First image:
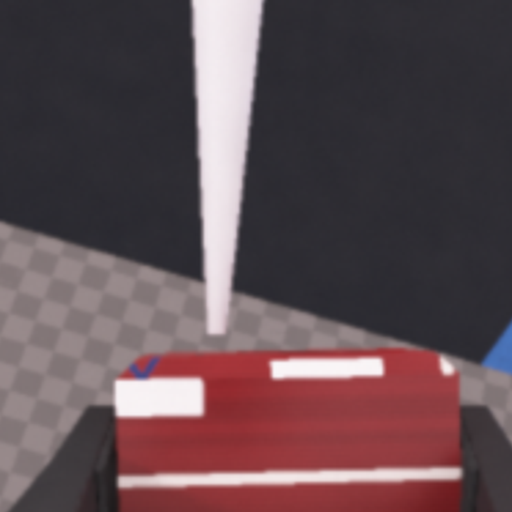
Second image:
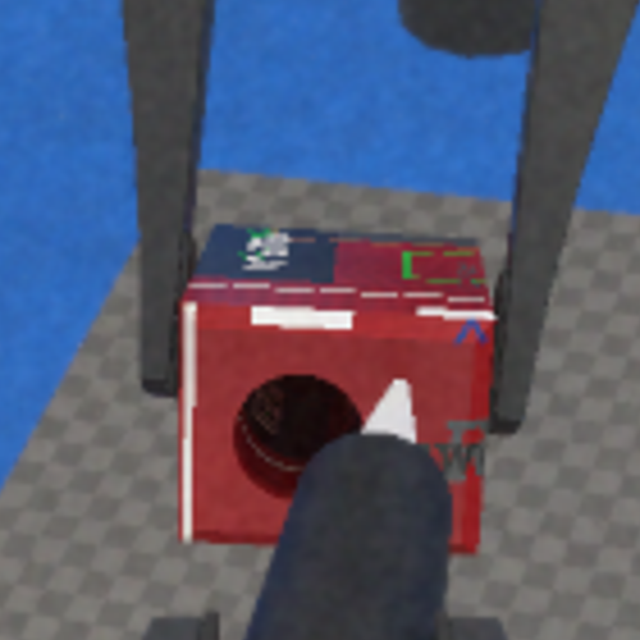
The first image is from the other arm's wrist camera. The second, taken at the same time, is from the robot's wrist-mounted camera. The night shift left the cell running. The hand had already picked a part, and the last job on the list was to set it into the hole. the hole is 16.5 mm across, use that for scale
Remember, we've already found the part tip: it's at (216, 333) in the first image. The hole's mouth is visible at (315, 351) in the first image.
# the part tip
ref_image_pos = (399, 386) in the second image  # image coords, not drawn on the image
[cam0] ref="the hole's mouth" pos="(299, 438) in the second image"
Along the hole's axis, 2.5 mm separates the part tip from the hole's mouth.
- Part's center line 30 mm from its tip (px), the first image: (225, 72)
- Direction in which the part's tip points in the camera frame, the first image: [-0.04, 0.99, 0.11]
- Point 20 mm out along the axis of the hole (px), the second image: (292, 486)
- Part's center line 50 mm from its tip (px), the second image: (375, 499)
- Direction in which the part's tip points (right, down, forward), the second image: [0.05, -0.36, 0.93]
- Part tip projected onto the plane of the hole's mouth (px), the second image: (399, 381)
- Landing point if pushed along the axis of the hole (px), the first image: (217, 355)

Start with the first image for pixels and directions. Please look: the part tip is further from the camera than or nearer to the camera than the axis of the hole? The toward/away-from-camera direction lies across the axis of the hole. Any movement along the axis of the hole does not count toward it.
Nearer

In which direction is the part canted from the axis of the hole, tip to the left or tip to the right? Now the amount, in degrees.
Left, 3 deg

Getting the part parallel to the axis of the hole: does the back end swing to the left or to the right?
Left
